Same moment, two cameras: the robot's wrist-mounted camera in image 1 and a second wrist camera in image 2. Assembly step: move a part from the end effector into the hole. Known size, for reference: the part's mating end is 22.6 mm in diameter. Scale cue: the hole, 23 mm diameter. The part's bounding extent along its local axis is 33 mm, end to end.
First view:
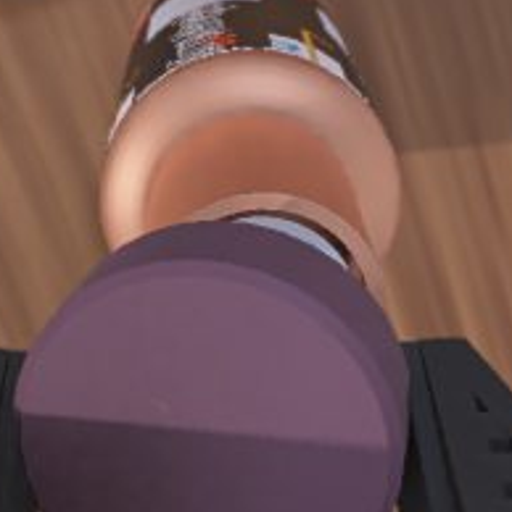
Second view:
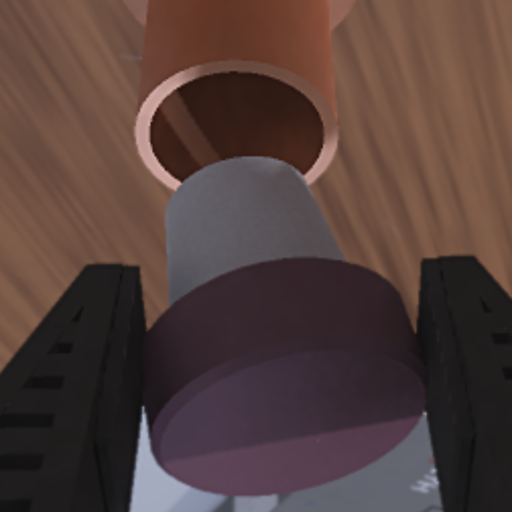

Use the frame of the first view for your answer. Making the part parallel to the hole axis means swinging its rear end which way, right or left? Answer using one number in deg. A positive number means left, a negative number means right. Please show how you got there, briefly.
Leading end at (264,306)
30 mm back along its center line: (207,436)
If it were straight, that would be at (280,442)
The difference has a component of 71.9 px left
At about 12.39 px/mm, that's 71.9 / 12.39 = 5.8 mm
Its rear end leans asin(5.8 / 30) = 11° that way, so its leading end points right
Final answer: -11
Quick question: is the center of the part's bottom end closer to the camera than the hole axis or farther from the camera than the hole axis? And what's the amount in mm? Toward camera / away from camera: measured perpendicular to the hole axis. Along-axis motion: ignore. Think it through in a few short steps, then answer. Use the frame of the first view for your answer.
The first view: leading end at (264,306), hole at (262,310)
The second view: leading end at (238,208), hole at (236,138)
Let g be the gap along the axis, d the offset away from the first view's camera, and s the offset to the right in the first view
s ≈ 0.3 mm
In the first view it looks -0.4 mm out along the axis: 0.37 g + 0.93 d = -0.4
In the second view it looks 9.0 mm out along the axis: 0.7 g - 0.71 d + 0.11 s = 9.0
Solving: g = 8.8 mm, d = -3.9 mm
Final answer: closer, 3.9 mm
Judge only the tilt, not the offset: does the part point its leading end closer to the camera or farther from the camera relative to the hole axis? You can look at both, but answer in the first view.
farther
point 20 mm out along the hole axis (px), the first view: (271,389)
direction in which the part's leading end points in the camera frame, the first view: [0.20, -0.36, 0.91]
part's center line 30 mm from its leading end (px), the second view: (289,407)
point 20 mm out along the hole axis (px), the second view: (235,256)
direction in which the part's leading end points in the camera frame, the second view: [-0.20, -0.75, 0.63]
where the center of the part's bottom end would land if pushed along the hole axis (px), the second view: (239,159)
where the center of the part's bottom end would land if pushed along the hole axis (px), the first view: (260,275)
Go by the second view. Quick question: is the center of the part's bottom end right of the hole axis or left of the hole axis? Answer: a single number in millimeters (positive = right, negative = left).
0.3
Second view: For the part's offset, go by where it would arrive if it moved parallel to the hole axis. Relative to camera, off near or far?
Far
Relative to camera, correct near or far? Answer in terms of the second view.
Near
